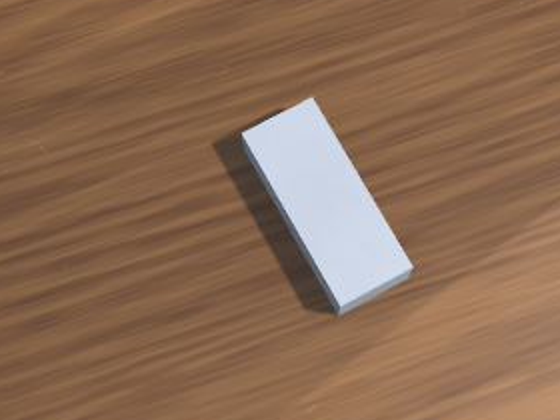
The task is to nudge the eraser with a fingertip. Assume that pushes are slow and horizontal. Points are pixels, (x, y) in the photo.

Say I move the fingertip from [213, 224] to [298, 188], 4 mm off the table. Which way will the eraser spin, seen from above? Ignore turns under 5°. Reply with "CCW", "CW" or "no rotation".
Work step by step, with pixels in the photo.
In the photo, it goes mostly right.
The center of mass is at [325, 206].
The push's line passes above the center of mass.
Pushing right, above the center of mass, turns it clockwise.
Answer: CW
